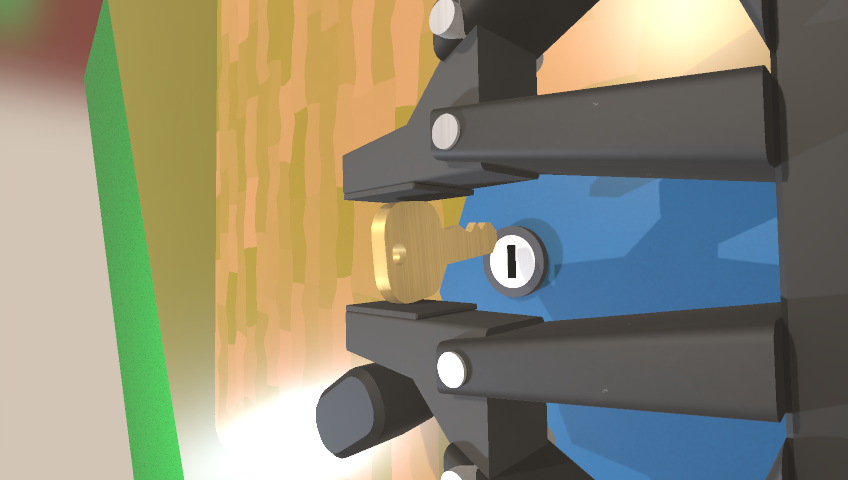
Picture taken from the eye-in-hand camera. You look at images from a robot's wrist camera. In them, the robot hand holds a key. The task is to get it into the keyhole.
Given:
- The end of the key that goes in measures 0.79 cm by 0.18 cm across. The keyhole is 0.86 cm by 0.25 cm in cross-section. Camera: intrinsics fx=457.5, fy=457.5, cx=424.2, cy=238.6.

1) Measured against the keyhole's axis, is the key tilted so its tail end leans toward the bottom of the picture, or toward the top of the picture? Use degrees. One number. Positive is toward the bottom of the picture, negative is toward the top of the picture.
+5.4
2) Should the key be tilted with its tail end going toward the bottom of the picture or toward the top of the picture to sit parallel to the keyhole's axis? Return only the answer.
Up
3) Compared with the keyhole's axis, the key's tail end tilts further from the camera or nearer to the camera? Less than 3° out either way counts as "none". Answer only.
Nearer
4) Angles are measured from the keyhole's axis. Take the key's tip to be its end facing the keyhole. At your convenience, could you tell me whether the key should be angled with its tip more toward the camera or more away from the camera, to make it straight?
Toward
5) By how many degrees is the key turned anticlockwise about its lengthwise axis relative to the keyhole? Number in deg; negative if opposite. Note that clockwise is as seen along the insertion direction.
0.0
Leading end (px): [493, 235]
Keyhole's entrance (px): [511, 261]
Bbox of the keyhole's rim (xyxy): [507, 245, 516, 278]
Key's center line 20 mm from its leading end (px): [452, 243]
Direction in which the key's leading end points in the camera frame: [0.56, -0.09, 0.83]
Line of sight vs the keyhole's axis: 33.5°
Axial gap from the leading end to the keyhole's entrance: 9 mm
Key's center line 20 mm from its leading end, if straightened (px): [438, 234]
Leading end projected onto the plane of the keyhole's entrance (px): [513, 235]
